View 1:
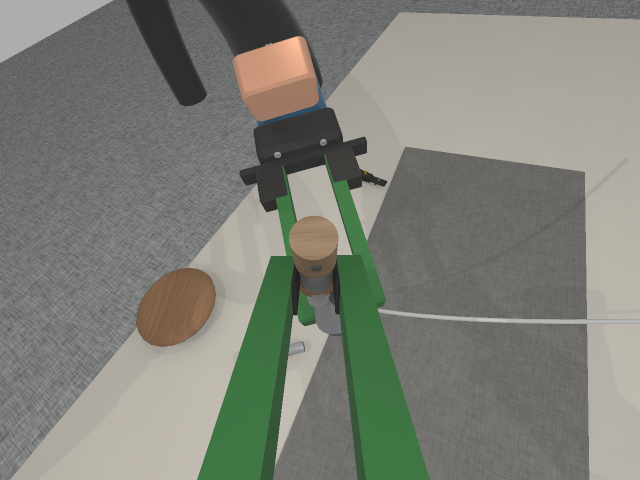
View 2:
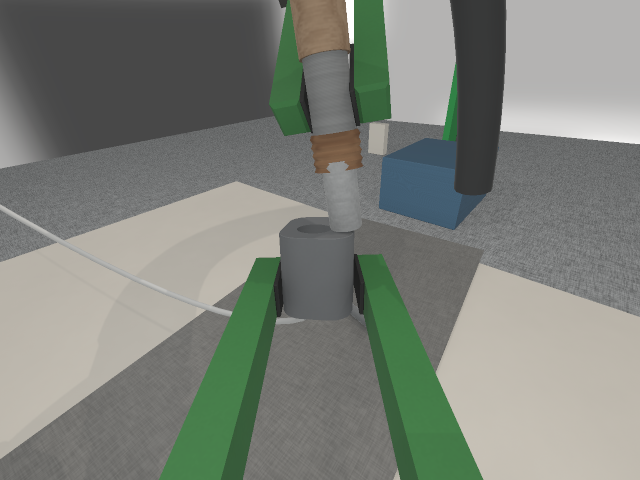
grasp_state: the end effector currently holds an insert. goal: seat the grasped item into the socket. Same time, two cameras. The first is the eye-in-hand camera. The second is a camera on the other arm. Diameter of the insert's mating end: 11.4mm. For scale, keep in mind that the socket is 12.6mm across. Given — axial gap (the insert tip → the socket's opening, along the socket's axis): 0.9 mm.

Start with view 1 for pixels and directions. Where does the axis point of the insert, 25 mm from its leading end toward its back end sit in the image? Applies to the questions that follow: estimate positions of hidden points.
[317, 282]

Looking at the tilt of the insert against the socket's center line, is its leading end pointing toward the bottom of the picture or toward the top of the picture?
down

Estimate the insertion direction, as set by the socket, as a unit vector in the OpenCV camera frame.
[0.13, 0.34, 0.93]

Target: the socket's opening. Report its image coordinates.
[340, 294]

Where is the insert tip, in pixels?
[318, 297]

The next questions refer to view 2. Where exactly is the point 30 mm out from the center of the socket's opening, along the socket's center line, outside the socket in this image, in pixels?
[312, 141]

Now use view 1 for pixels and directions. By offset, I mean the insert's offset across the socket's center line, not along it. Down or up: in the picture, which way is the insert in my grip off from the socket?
down

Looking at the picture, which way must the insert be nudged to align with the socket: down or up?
Up

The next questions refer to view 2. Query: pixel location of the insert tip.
[346, 226]

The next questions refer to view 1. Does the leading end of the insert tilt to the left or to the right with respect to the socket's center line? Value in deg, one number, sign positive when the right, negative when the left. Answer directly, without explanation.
-6

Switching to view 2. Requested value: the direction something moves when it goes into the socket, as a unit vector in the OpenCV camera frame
[0.02, 0.96, 0.29]

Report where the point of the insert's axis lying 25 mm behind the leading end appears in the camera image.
[337, 155]

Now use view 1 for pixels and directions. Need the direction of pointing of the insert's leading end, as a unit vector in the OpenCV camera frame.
[0.01, 0.43, 0.90]

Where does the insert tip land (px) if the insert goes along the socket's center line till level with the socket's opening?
[318, 297]

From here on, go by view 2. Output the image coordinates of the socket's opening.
[314, 228]

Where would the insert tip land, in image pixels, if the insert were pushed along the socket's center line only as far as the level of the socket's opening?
[346, 229]

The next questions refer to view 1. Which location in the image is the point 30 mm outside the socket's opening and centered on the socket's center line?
[335, 282]

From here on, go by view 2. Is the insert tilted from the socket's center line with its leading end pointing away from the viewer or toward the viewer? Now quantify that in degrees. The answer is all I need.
5° away

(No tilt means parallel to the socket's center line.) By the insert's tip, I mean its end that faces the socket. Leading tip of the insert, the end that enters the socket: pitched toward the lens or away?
Away
